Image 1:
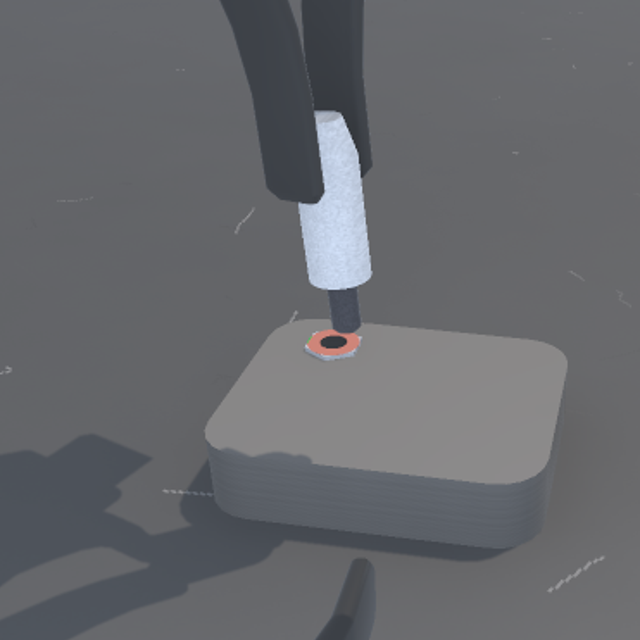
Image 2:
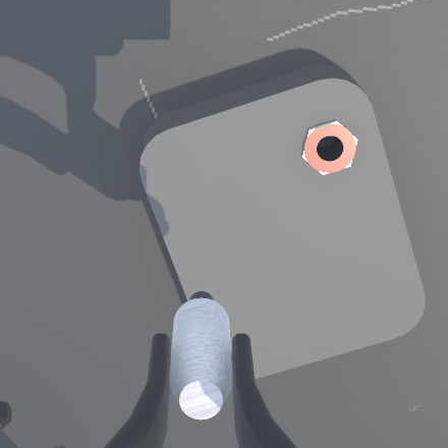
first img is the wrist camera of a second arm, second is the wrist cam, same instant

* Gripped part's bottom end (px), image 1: (347, 329)
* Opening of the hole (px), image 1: (333, 342)
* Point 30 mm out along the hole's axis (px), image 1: (325, 223)
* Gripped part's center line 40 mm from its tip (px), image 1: (320, 120)
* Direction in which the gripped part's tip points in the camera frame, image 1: [0.03, 0.87, 0.49]
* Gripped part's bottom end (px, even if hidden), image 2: (201, 301)
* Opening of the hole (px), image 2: (330, 148)
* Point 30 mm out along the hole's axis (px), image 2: (352, 193)
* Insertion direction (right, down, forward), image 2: [0.00, -0.33, 0.94]
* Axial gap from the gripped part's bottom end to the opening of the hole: 25.6 mm
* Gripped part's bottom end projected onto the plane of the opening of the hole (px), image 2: (201, 251)
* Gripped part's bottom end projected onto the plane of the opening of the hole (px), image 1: (354, 440)

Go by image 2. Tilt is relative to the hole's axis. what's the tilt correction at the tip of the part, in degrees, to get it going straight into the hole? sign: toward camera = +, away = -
+4°

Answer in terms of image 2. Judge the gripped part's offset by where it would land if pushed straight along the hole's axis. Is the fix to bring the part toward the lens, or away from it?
Toward the lens, 19.6 mm.

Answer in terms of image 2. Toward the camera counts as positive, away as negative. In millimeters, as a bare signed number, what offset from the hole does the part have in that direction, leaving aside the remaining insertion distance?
-19.6

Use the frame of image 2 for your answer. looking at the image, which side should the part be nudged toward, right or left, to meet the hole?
right

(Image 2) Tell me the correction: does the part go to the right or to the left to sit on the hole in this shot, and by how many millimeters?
To the right, 34.9 millimeters

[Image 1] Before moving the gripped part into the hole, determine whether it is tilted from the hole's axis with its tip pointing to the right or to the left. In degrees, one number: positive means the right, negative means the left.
+3

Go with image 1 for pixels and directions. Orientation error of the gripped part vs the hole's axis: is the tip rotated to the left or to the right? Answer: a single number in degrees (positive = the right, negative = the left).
+3

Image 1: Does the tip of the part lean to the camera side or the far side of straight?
It leans to the camera side, by 2°.

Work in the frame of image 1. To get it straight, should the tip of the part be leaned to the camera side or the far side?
Lean it 2° to the far side.
